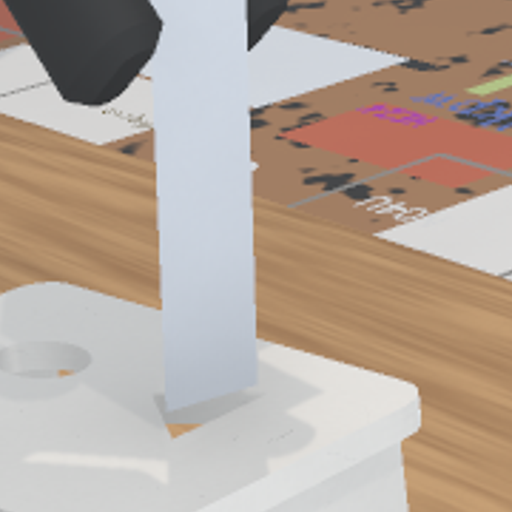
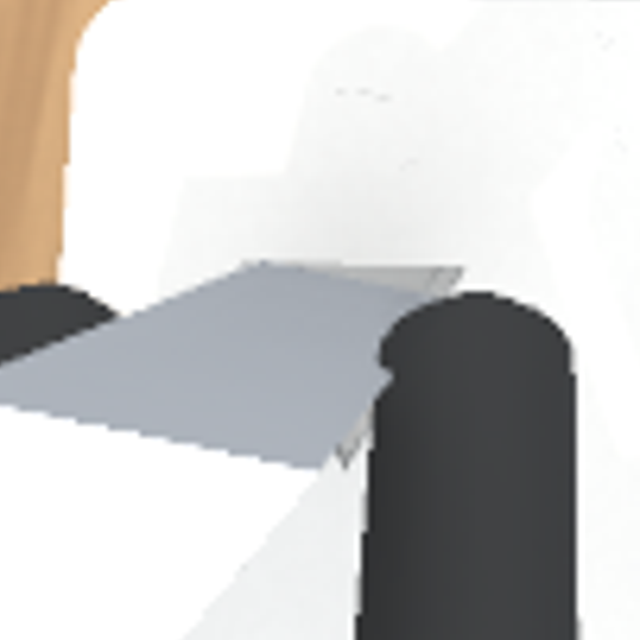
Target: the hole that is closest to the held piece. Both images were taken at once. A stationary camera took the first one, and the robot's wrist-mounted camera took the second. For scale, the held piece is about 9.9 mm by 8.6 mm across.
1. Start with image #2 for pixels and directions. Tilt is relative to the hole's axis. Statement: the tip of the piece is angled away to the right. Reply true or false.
true

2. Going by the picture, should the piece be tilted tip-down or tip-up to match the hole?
tip-up

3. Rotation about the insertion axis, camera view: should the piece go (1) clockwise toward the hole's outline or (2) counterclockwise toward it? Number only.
2

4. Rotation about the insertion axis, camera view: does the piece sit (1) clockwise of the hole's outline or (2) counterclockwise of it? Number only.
1

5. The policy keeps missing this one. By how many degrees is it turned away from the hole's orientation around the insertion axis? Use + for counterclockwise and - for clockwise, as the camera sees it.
-10°
